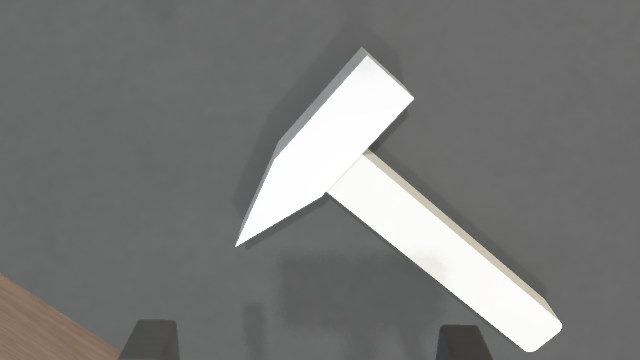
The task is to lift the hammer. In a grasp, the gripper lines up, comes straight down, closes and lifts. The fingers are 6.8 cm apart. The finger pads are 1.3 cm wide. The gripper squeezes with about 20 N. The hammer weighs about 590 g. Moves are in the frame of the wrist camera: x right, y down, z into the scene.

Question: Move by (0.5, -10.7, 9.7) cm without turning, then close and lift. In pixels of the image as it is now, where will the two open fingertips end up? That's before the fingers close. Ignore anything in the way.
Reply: (247, 38) and (398, 42)

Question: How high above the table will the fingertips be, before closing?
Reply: 1.3 cm

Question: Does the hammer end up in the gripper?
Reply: No.

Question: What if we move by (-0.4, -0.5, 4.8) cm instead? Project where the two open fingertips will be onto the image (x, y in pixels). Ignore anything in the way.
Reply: (204, 286) and (394, 289)

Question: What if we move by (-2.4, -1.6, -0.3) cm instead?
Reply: (81, 286) and (345, 291)
